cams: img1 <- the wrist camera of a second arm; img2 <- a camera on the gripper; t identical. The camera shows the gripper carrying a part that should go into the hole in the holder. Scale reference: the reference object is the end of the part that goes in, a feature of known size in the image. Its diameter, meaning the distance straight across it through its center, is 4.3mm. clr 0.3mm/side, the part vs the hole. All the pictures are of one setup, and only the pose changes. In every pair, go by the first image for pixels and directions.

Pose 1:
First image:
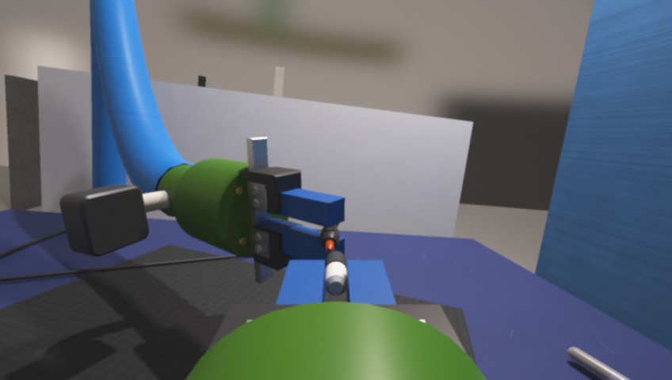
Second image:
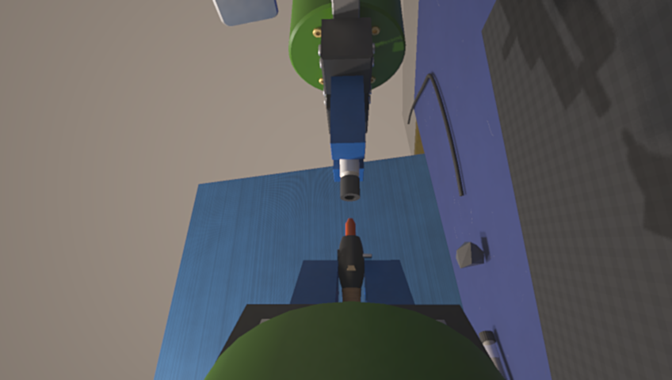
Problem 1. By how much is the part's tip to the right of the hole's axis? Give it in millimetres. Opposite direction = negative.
-3

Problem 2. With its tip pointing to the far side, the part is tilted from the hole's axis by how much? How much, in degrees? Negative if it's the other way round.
0
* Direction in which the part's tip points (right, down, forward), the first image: [0.01, 0.23, -0.97]

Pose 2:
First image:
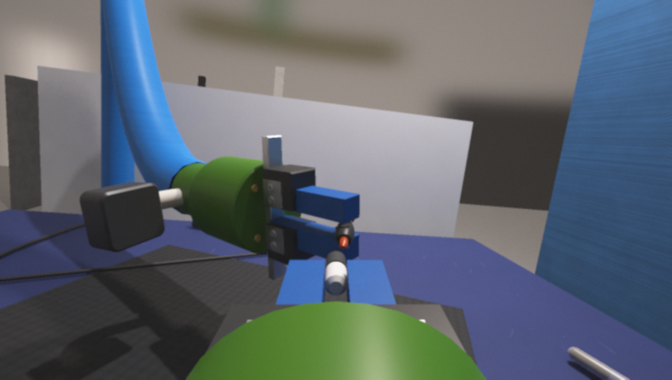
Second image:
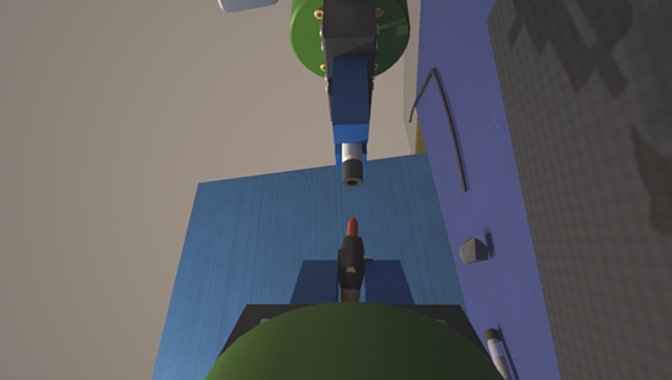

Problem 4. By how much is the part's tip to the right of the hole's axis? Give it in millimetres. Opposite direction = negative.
+4

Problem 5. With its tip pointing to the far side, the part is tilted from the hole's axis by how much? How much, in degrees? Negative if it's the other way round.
+3
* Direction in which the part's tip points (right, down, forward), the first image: [-0.07, 0.28, -0.96]

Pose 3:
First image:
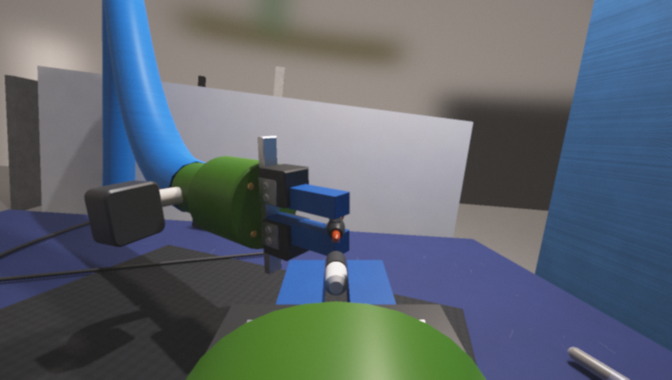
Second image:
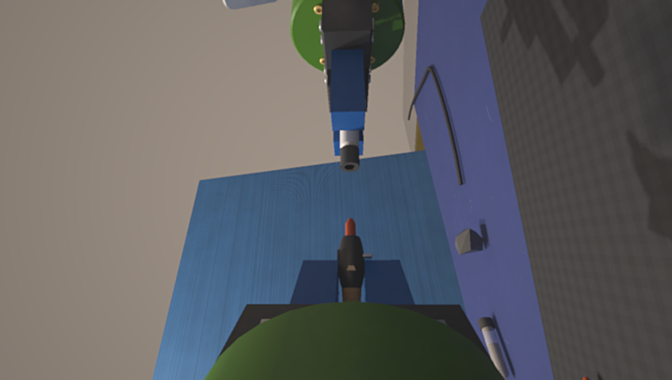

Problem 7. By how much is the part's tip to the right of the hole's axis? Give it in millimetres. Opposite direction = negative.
0

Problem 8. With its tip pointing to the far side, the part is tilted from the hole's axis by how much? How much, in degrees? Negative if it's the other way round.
0
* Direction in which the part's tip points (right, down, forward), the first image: [0.00, 0.23, -0.97]

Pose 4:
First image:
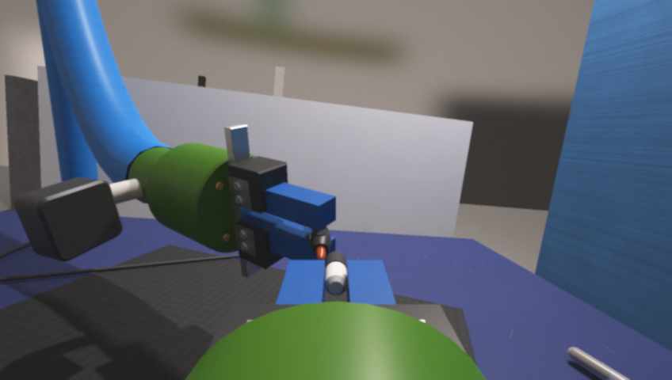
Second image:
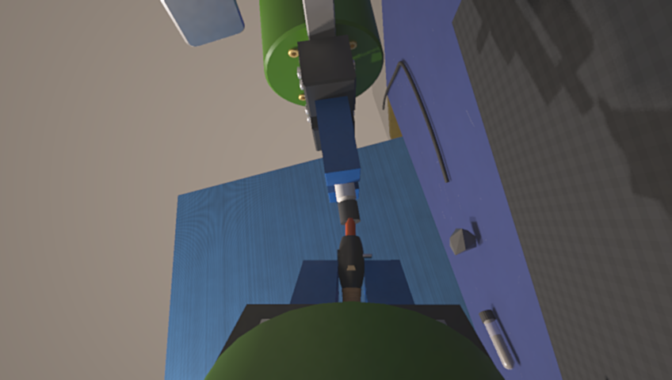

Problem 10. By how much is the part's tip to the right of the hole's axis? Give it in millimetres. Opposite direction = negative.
-7

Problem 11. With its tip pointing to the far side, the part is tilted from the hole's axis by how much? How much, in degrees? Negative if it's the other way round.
+8
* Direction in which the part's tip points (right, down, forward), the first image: [0.06, 0.36, -0.93]

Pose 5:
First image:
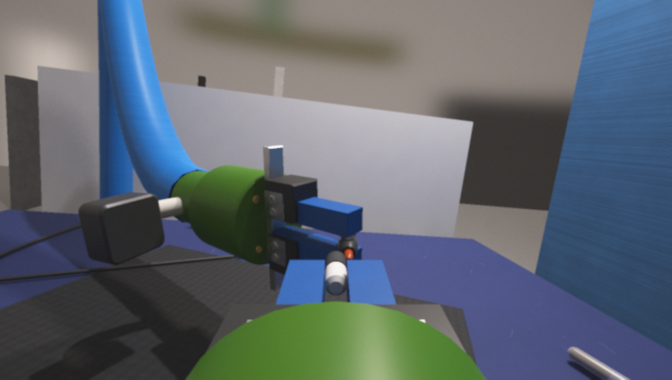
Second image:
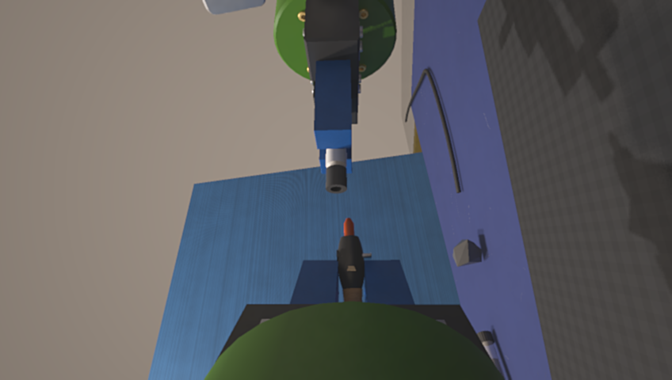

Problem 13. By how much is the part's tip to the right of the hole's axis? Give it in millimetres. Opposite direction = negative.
+6

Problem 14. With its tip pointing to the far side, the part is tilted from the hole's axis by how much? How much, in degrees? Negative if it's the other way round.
-2
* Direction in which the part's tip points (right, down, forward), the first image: [-0.02, 0.19, -0.98]

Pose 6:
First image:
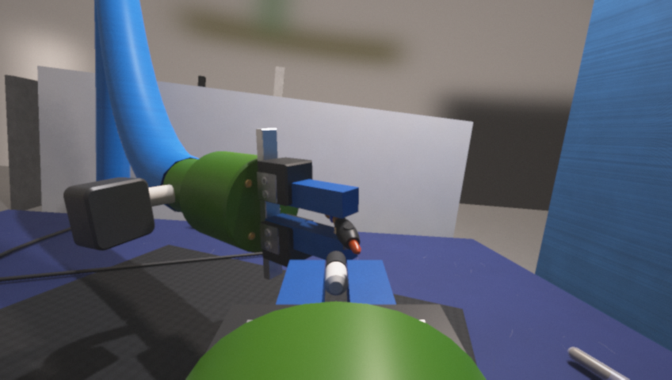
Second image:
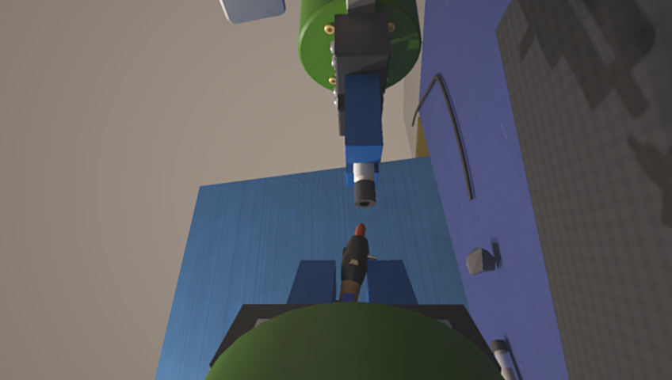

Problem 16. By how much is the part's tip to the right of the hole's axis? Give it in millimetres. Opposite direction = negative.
+11

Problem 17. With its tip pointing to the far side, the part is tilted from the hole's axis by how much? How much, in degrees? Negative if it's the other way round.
+12
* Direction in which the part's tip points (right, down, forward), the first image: [0.27, 0.39, -0.88]
